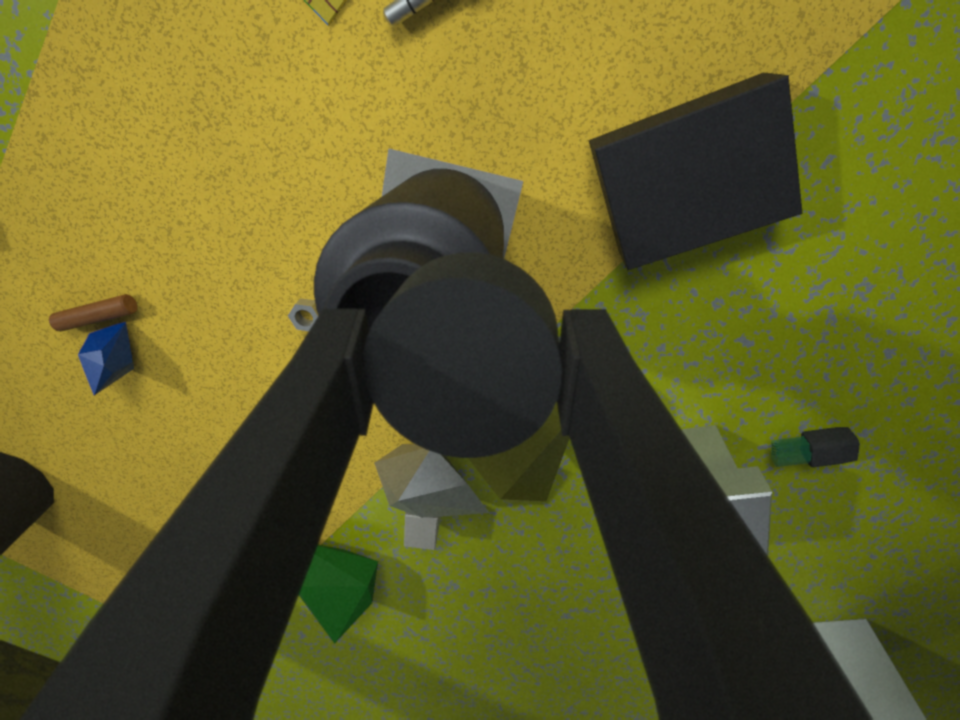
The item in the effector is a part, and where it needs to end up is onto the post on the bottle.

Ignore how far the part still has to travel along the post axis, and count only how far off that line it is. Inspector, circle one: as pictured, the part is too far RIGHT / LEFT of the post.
Right

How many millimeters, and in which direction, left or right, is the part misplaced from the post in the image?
18 mm, right

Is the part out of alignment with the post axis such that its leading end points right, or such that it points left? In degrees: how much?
3° right

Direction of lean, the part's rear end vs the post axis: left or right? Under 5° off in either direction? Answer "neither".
neither

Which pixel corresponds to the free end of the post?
(392, 328)

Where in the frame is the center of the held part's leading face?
(472, 336)

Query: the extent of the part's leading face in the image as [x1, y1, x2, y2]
[388, 252, 557, 409]

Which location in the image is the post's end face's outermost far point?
(375, 385)

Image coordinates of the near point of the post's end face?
(411, 266)

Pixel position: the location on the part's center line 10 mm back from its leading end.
(466, 354)

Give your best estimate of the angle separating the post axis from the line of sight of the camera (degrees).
24

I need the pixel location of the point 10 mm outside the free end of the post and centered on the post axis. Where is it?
(383, 345)

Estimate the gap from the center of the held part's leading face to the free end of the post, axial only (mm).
2

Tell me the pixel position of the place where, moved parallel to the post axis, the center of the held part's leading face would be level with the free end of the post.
(472, 332)
